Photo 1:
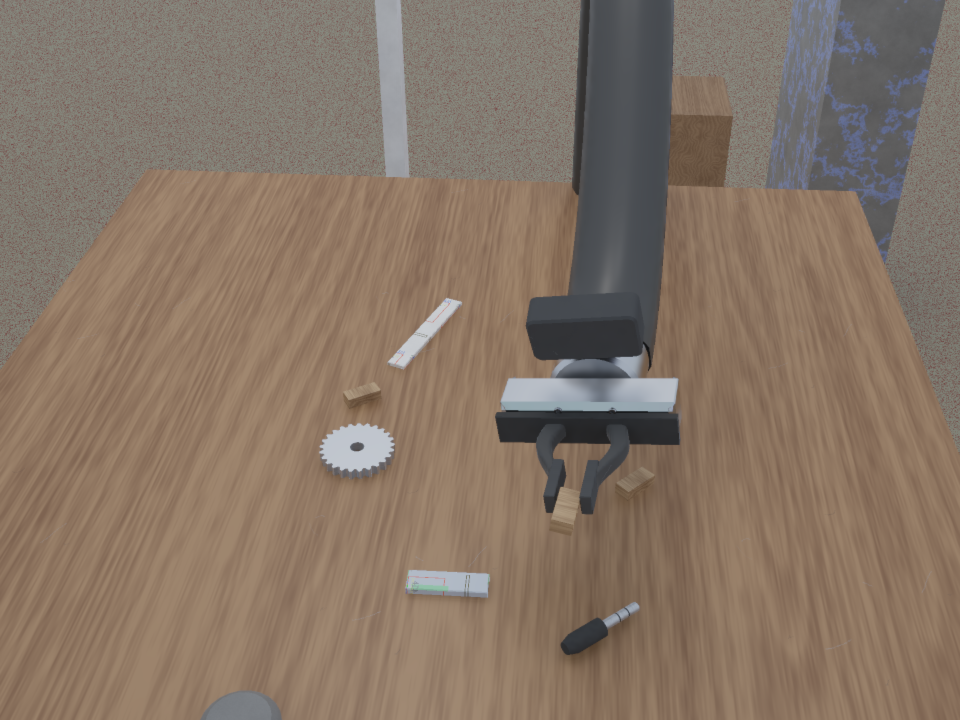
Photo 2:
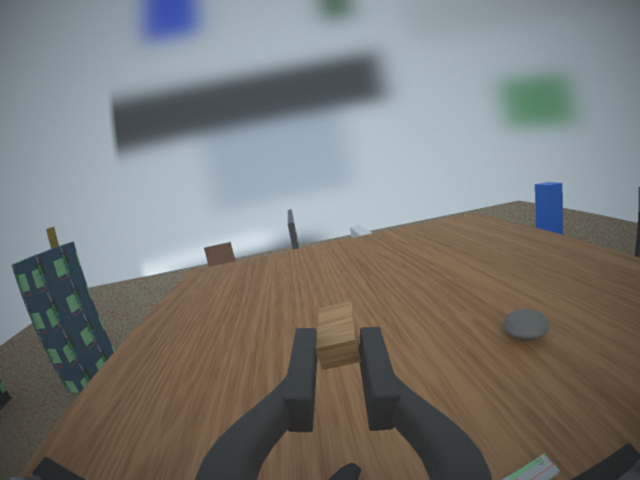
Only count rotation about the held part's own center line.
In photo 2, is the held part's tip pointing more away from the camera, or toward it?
Away
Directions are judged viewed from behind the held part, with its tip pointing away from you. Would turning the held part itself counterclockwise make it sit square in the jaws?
No
